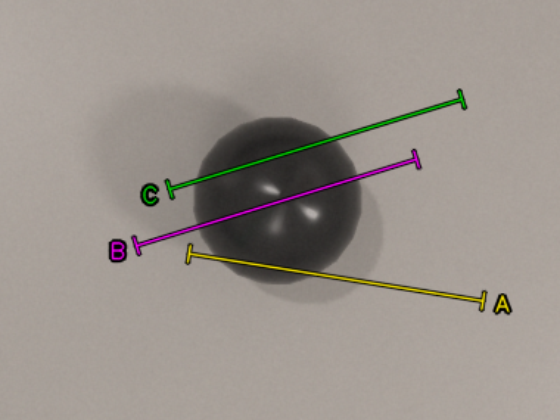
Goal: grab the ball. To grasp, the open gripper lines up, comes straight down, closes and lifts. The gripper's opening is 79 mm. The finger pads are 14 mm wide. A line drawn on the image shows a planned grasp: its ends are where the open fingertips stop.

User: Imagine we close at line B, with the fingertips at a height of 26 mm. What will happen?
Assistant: It's held firmly, and lifts cleanly.
